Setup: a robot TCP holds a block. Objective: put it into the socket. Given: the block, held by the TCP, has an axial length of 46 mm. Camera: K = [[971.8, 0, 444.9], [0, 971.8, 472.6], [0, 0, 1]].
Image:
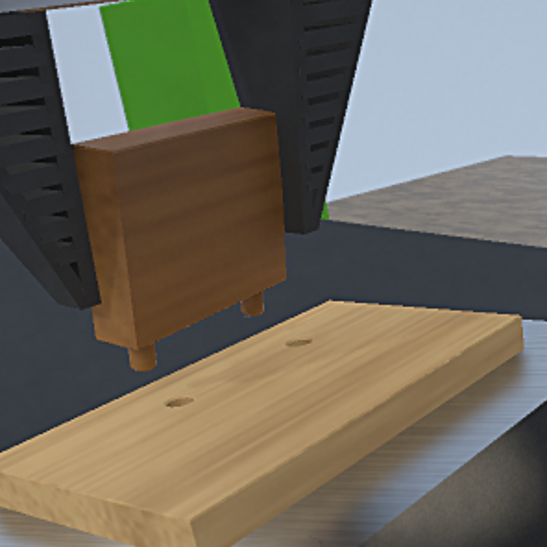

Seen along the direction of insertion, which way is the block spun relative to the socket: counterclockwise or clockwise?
It's spun counterclockwise.
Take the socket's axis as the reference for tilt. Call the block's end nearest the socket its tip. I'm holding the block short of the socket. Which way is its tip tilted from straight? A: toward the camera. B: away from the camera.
B
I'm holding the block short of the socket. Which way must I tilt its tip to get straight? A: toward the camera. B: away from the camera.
A
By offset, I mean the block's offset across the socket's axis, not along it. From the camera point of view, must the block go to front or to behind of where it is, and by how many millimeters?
To front, 7.0 mm
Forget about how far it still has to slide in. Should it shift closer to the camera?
Yes
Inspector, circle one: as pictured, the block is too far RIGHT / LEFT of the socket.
Left
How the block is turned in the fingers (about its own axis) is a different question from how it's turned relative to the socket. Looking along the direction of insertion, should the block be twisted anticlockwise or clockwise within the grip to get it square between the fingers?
clockwise
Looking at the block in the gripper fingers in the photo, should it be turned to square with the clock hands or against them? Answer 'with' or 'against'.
with
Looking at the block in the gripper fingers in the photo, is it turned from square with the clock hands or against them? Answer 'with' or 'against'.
against
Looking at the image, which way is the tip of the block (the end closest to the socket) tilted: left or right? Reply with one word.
left
